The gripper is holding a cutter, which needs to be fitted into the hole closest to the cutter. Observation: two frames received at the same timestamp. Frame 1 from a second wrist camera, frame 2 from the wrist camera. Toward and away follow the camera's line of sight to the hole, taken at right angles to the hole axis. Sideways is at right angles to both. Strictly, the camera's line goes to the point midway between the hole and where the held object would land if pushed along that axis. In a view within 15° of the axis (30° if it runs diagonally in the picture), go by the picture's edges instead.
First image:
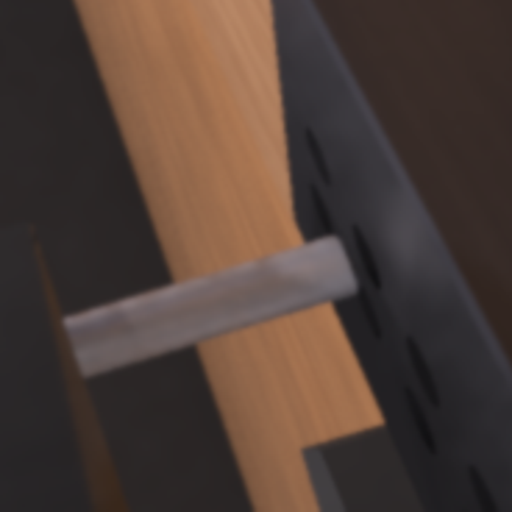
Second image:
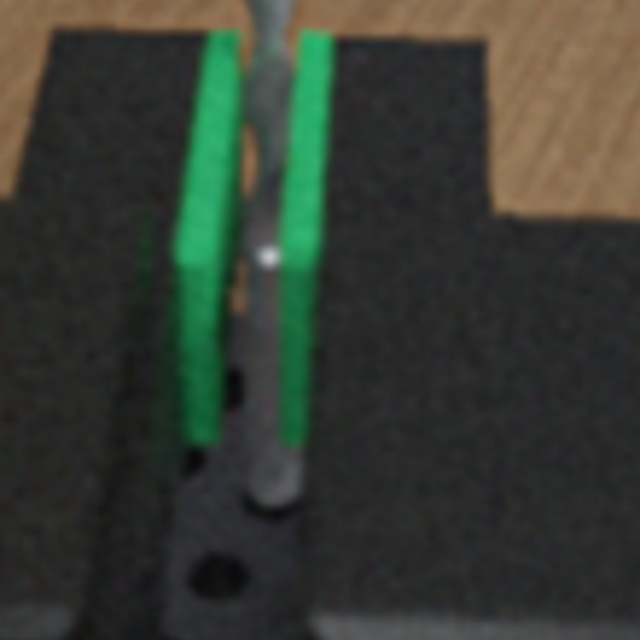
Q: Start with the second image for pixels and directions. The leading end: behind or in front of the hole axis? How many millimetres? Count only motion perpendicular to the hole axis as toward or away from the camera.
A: in front, 0.2 mm
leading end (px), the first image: (349, 262)
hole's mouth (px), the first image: (366, 256)
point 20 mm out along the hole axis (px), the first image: (84, 342)
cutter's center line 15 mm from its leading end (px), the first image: (137, 328)
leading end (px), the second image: (273, 487)
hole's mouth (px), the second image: (272, 497)
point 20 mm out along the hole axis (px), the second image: (269, 294)
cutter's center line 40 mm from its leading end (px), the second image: (267, 44)
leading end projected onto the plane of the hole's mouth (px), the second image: (273, 499)
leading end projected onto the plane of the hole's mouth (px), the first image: (367, 257)
